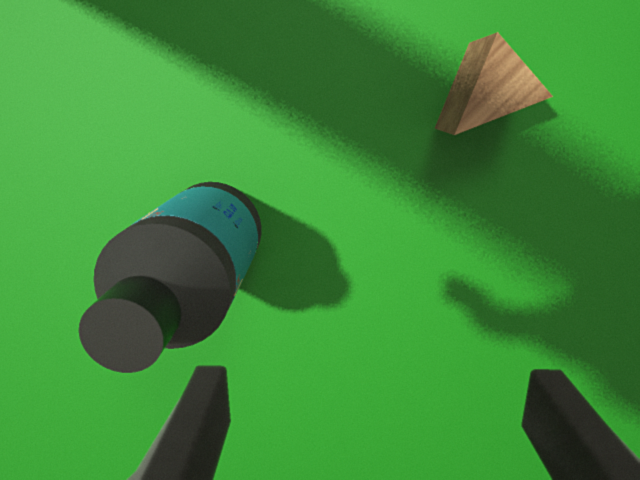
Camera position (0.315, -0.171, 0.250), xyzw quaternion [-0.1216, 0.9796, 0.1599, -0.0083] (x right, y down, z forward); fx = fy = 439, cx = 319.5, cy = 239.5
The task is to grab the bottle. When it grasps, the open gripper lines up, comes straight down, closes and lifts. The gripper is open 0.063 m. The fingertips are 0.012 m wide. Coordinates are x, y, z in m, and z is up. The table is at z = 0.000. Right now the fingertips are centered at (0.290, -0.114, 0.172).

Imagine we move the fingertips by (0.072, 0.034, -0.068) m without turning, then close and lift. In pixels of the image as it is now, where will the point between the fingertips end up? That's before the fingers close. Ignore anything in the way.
(147, 308)

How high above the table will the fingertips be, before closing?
0.104 m

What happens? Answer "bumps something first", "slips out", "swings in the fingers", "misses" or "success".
success
